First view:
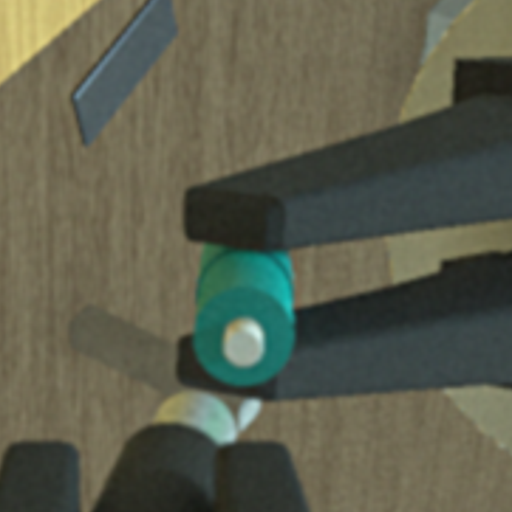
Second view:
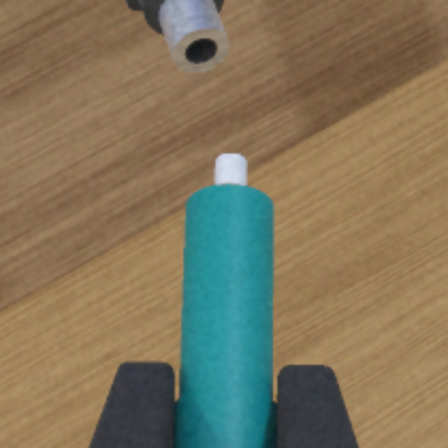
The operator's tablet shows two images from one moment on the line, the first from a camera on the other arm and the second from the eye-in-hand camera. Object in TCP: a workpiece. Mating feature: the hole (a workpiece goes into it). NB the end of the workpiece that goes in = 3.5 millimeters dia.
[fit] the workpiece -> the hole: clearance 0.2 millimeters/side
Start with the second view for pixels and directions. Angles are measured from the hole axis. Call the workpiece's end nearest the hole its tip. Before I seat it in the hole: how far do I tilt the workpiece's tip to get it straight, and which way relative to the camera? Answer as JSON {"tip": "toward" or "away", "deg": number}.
{"tip": "away", "deg": 6}
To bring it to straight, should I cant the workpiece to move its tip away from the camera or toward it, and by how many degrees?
Tip away from the camera, 6°
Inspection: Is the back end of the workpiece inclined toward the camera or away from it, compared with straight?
The back end is inclined 6° away from the camera.
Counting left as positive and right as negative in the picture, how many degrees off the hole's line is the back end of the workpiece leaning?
18°
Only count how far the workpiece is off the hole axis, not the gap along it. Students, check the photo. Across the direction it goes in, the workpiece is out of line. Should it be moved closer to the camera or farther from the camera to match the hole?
Farther
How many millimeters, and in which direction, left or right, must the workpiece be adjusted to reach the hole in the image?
1.2 mm, right
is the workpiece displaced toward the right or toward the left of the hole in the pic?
toward the left
